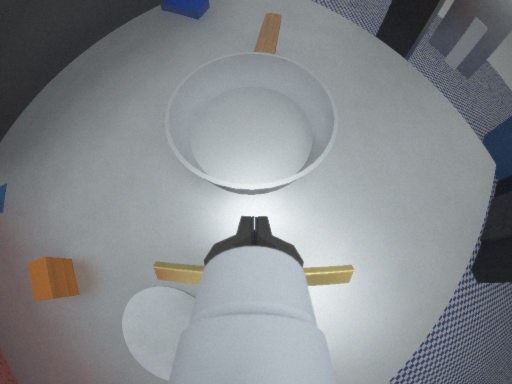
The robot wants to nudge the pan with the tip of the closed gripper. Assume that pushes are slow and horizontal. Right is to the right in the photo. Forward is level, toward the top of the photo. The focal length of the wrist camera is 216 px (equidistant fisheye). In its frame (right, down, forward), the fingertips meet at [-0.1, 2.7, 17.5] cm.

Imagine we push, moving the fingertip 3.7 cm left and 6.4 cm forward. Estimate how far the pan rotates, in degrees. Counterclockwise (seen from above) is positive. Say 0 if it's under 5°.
-21

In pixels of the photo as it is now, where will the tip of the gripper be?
[214, 153]

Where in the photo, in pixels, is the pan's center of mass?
[252, 117]

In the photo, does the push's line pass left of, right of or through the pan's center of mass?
Left of it
